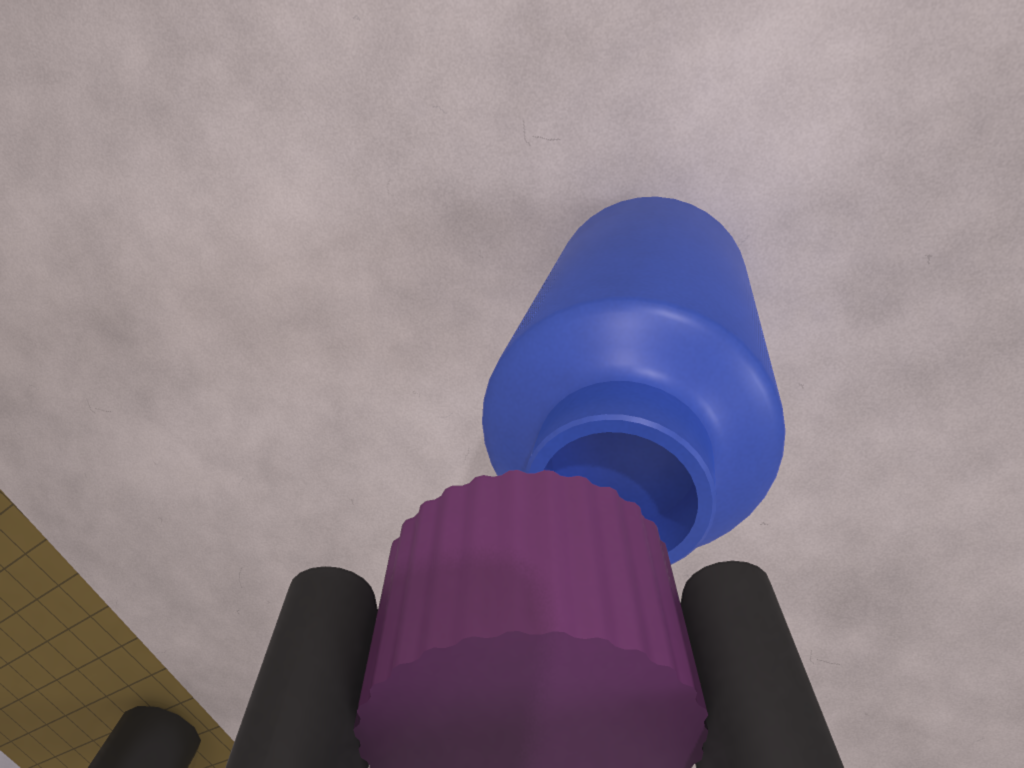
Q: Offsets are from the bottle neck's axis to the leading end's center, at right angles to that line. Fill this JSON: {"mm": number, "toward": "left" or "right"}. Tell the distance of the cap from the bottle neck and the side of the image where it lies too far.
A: {"mm": 10.2, "toward": "left"}
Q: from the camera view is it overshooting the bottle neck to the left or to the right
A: to the left
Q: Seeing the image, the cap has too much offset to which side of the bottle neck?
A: The left
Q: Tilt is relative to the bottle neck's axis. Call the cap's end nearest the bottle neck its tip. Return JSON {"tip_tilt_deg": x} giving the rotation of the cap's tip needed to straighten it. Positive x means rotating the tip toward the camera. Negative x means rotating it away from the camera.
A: {"tip_tilt_deg": -5}
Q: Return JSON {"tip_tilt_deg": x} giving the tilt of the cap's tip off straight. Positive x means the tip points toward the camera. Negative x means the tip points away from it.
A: {"tip_tilt_deg": 5}
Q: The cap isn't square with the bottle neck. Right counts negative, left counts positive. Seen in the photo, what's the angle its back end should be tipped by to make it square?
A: 13°
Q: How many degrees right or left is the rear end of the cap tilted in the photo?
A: 13° right.
